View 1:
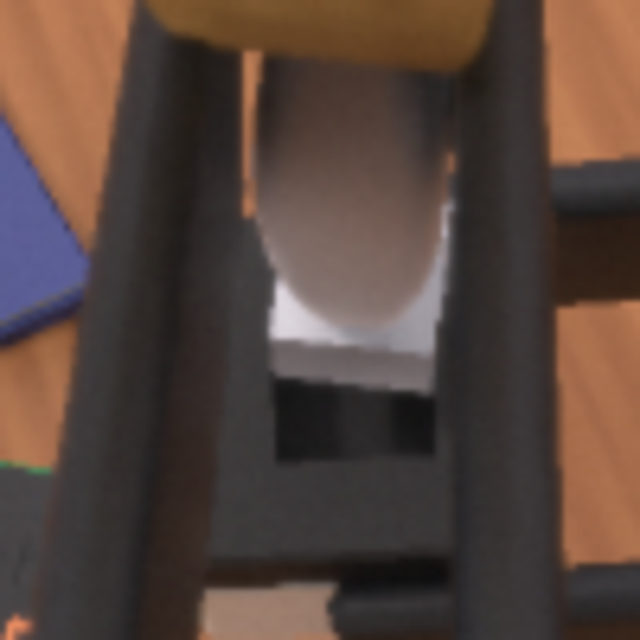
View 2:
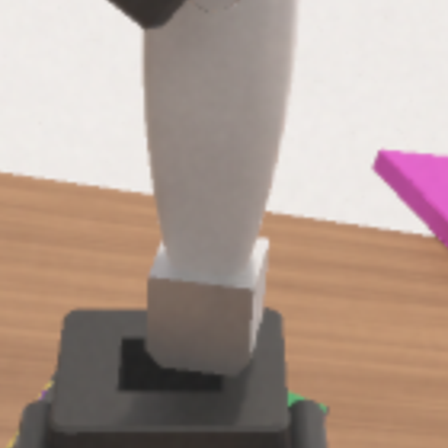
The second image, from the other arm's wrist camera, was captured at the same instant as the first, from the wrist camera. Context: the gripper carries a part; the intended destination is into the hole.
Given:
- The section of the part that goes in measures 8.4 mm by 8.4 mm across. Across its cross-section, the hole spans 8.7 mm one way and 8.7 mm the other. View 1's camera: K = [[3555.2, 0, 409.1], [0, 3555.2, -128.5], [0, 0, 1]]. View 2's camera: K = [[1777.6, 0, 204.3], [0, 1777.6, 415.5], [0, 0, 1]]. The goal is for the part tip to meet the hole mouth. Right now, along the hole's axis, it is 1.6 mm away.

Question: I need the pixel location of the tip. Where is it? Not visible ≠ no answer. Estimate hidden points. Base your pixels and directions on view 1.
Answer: (362, 321)
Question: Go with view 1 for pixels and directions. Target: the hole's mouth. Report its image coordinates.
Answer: (352, 380)
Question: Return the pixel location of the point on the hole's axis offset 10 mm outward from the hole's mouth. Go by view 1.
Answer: (349, 333)
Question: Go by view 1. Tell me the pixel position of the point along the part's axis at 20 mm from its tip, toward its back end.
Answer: (358, 195)
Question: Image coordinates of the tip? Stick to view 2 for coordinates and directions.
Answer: (204, 351)
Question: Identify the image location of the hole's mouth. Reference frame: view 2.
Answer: (170, 363)
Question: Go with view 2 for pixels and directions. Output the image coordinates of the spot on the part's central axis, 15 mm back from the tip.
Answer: (213, 189)
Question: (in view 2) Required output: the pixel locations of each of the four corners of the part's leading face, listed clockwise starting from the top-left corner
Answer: (174, 328), (247, 337), (236, 376), (160, 366)
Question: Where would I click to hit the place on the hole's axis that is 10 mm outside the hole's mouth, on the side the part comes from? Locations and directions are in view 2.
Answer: (168, 258)
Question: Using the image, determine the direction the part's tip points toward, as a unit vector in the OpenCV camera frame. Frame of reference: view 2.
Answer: [-0.04, 0.83, 0.56]
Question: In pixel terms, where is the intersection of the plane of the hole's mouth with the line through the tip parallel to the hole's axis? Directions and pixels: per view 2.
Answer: (205, 367)
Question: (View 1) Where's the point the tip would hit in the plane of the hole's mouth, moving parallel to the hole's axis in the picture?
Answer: (363, 328)
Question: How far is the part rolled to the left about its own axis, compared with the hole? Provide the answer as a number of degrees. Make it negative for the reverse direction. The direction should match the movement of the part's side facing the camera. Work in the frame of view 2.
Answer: +9.3
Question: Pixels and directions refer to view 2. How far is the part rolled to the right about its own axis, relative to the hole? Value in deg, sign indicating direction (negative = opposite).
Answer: -9.3
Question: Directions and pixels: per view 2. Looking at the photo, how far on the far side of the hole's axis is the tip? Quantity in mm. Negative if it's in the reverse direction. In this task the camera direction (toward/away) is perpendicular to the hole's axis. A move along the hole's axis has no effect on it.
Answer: -1
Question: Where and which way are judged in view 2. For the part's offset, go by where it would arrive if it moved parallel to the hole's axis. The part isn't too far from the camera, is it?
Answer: No, it isn't.
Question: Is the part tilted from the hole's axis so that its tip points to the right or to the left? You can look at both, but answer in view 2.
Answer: left
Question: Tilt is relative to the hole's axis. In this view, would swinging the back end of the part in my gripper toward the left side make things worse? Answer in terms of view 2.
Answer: No
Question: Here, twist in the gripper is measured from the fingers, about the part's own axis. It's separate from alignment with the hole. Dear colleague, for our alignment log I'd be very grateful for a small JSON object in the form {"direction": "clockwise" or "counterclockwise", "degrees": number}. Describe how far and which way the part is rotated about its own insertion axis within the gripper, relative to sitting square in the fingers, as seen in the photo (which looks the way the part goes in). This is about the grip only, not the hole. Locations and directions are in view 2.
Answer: {"direction": "clockwise", "degrees": 5.6}
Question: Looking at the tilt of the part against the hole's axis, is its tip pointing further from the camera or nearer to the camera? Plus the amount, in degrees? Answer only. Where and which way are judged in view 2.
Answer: further, 0.4 degrees
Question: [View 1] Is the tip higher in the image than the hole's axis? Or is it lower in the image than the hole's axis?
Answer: higher
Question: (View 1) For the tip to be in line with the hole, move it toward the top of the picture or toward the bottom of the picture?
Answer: down
